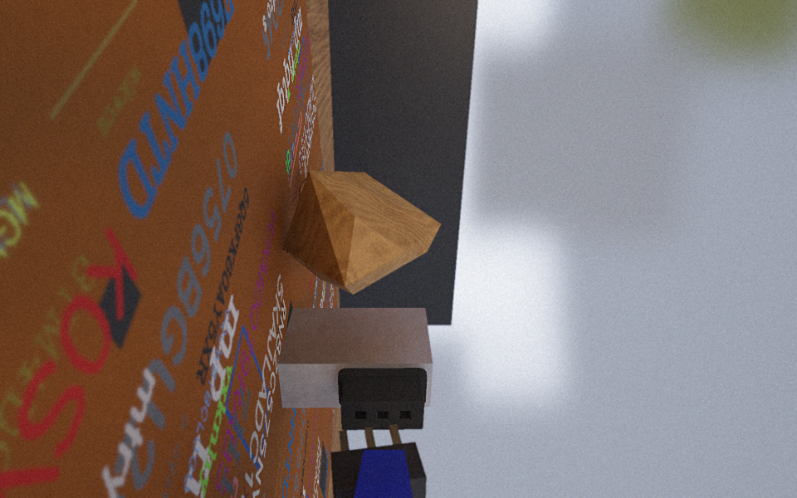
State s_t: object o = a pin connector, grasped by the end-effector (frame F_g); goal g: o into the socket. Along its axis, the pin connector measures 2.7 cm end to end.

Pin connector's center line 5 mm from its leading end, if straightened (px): [368, 443]
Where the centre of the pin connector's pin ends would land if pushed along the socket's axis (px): [369, 391]
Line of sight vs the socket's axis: 45°
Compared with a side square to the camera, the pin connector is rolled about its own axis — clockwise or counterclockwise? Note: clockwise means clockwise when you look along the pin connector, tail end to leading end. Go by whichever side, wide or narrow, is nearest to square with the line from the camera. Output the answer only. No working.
Clockwise
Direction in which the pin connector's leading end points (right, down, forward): [-0.18, -0.33, 0.93]
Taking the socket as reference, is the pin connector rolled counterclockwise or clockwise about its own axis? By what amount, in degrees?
0°
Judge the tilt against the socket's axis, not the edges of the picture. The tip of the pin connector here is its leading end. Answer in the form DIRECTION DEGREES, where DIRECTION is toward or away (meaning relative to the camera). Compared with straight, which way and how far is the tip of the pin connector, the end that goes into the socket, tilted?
away 8
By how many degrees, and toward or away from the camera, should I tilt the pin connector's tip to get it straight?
8 degrees, toward the camera.
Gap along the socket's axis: 17.7 mm
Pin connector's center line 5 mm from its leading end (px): [370, 441]
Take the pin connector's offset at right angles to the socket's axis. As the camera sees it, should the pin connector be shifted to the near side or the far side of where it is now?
the far side
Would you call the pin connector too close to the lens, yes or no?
Yes
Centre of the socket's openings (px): [382, 415]
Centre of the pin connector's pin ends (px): [368, 430]
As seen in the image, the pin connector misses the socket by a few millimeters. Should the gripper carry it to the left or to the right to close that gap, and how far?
To the right, 4.8 mm
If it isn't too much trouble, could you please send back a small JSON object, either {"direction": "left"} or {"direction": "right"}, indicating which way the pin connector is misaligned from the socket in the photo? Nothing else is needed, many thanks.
{"direction": "left"}
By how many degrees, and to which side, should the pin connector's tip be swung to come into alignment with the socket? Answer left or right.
9 degrees, right
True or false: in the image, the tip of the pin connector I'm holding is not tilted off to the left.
False
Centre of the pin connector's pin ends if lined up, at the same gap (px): [382, 456]
